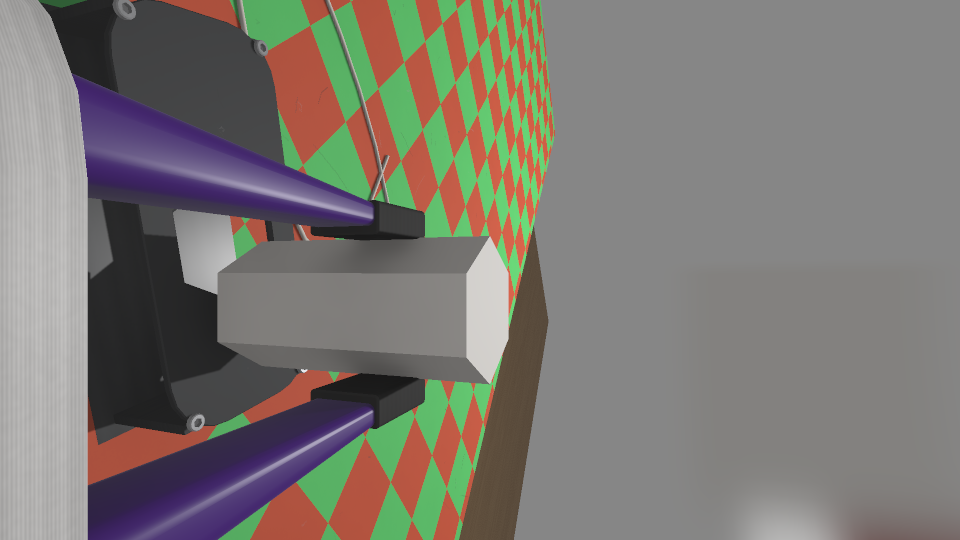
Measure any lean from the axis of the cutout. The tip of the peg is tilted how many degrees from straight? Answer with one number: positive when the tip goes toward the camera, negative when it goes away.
+2°
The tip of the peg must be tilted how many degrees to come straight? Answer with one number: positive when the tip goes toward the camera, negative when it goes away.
-2°
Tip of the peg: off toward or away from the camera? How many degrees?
Toward, 2°
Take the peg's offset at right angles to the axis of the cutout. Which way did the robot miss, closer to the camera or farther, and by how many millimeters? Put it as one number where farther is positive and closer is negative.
+5.1 mm
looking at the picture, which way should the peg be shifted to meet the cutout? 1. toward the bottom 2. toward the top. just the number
2
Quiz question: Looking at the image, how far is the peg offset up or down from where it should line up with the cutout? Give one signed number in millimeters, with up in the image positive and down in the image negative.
-20.8 mm
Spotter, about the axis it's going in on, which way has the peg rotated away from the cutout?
Clockwise
